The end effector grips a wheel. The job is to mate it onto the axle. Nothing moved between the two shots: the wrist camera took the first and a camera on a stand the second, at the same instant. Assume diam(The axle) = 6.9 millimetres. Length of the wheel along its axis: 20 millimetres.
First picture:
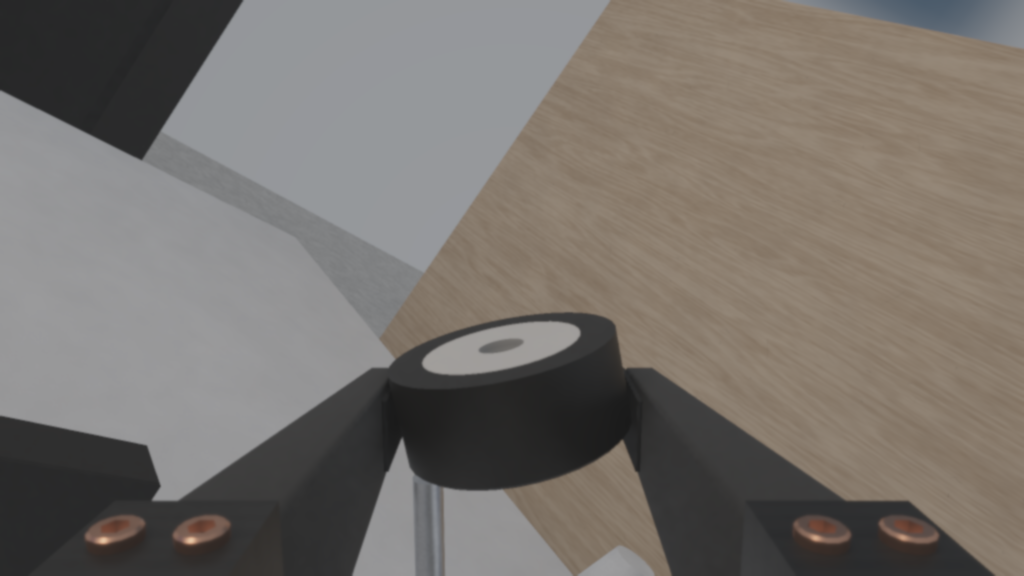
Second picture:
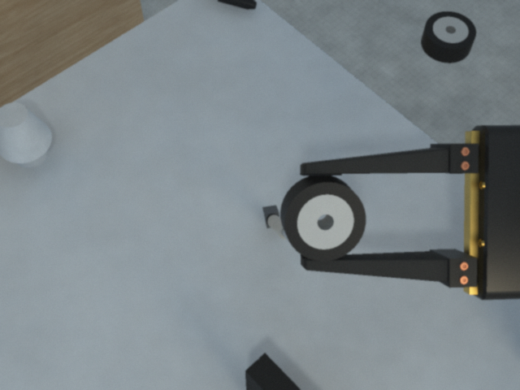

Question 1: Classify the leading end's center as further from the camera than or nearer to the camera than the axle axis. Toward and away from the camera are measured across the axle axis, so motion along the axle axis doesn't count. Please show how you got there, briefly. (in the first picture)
The first picture: leading end at (519, 436), axle at (427, 477)
The second picture: leading end at (319, 212), axle at (298, 243)
Let g be the gap along the axis, d the offset away from the first picture's camera, and s the offset to the right in the first picture
s ≈ 19.8 mm
In the first picture it looks 7.1 mm out along the axis: 0.9 g + 0.43 d - 0.03 s = 7.1
In the second picture it looks -3.5 mm out along the axis: 0.21 g - 0.68 d - 0.71 s = -3.5
Solving: g = 13.9 mm, d = -11.2 mm
So: Nearer
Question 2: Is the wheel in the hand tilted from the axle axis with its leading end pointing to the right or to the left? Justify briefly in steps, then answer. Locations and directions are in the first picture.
Leading end at (519, 436)
10 mm back along its center line: (510, 391)
If it were straight, that would be at (520, 390)
The difference has a component of 9.4 px to the left
At about 4.89 px/mm, that's 9.4 / 4.89 = 1.9 mm
Its rear end leans asin(1.9 / 10) = 11° that way, so its leading end points to the right
So: Right
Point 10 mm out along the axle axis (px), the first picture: (426, 435)
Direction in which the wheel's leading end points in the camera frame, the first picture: [0.19, 0.96, 0.19]
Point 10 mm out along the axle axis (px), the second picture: (301, 246)
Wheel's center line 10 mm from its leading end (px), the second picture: (322, 217)
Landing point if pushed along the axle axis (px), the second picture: (314, 209)
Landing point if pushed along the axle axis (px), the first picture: (519, 498)
